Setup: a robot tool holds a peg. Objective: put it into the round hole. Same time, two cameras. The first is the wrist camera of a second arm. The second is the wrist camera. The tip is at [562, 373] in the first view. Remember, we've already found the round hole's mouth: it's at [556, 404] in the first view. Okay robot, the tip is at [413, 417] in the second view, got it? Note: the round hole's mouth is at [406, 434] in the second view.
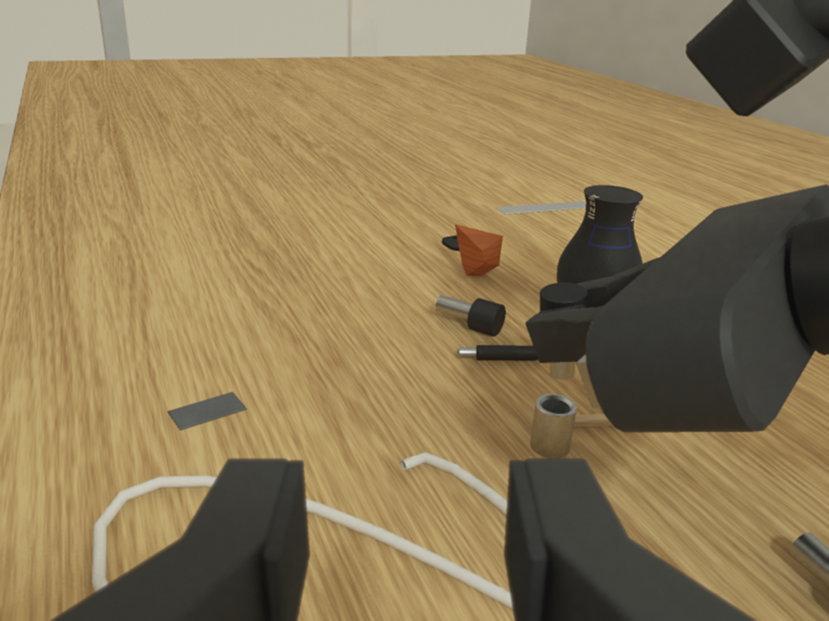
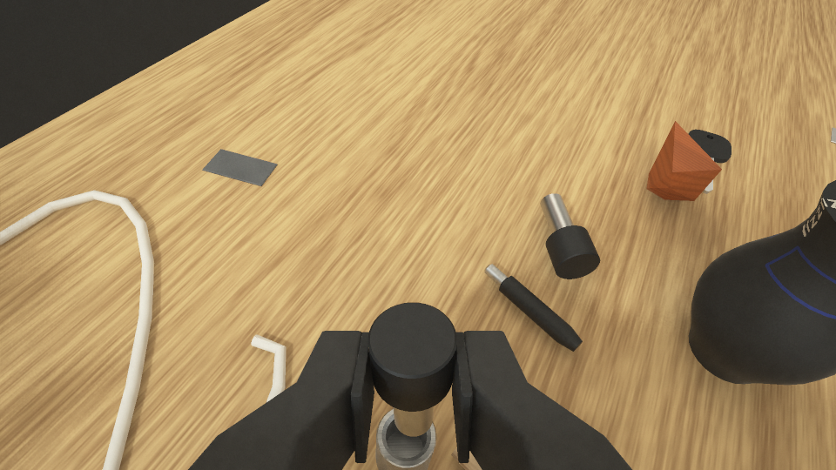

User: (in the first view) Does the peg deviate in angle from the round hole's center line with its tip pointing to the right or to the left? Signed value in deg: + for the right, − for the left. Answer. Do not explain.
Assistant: +7
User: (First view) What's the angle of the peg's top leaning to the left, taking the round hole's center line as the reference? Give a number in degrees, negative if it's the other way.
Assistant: +7
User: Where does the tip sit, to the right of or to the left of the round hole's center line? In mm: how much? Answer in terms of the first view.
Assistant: right, 0.5 mm
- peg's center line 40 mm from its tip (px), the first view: [563, 292]
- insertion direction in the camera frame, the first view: [-0.04, 0.89, 0.45]
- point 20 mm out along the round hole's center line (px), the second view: [410, 411]
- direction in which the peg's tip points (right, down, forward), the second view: [0.00, 0.71, 0.70]
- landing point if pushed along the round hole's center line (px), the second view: [410, 435]
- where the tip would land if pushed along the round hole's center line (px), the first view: [557, 403]
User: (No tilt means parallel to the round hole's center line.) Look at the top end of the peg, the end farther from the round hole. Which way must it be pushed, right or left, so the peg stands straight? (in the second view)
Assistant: Right
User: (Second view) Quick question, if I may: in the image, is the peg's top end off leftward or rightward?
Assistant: It is off 5° leftward.
